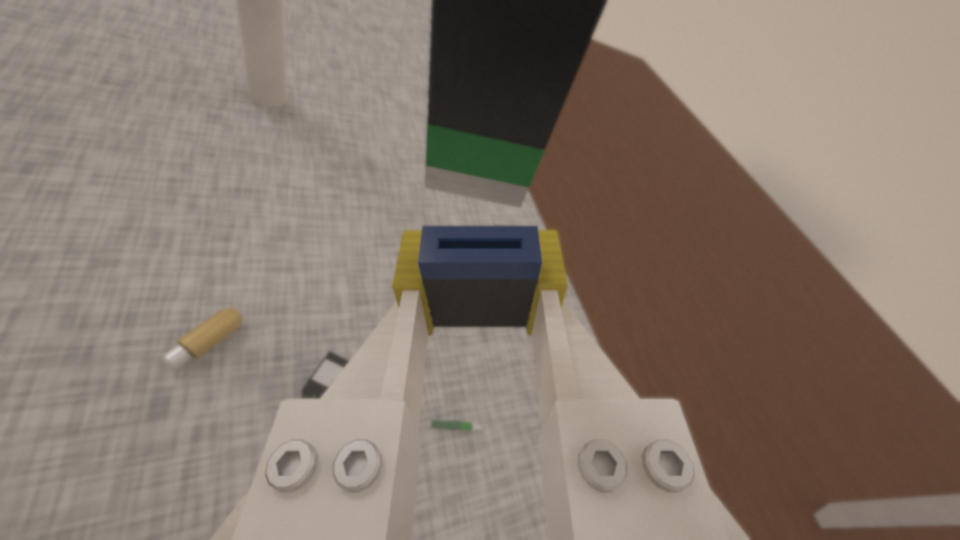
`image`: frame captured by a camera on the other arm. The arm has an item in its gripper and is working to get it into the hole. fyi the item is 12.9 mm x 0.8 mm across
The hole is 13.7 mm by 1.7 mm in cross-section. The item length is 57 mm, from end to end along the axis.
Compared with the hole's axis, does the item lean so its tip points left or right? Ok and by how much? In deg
9 degrees left
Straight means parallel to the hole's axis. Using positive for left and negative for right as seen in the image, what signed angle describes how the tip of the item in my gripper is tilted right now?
9°
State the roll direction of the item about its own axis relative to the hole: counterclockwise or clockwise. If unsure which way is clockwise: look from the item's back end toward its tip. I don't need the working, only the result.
clockwise
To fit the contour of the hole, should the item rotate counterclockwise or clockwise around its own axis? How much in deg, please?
7 degrees counterclockwise
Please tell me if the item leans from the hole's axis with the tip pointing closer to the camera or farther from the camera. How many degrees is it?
7 degrees farther
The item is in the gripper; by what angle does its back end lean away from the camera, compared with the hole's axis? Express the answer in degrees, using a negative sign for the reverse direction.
-7
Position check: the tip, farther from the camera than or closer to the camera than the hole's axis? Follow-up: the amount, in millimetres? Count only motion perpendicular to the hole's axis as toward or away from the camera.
2 mm closer
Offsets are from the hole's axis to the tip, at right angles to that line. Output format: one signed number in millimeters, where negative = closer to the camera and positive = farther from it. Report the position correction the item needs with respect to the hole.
2
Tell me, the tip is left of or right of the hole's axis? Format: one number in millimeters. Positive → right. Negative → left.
-1
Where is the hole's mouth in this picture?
(480, 243)
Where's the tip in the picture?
(473, 195)
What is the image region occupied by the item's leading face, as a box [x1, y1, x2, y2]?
[424, 183, 521, 207]
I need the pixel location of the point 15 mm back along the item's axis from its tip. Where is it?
(496, 93)
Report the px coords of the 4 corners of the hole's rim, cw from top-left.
(438, 239), (521, 239), (521, 247), (438, 247)
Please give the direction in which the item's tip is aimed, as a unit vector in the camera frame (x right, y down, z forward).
[-0.16, 0.46, 0.87]
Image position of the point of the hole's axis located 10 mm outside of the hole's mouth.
(480, 199)
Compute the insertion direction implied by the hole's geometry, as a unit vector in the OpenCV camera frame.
[0.00, 0.57, 0.82]
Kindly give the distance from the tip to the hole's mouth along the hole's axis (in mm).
13
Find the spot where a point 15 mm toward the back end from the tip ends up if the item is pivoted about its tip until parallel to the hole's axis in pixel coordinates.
(471, 80)
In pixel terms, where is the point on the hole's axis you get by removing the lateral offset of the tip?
(480, 182)
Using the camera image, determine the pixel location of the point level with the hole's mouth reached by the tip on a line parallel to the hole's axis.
(474, 255)
